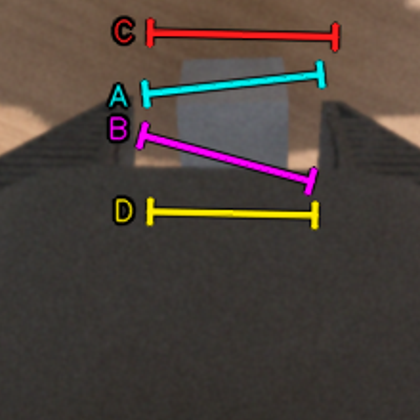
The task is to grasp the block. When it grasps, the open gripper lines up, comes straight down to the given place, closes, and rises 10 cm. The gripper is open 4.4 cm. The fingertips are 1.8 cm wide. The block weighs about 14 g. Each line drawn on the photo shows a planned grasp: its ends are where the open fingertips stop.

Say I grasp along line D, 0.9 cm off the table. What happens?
The fingers miss it, and close on air.
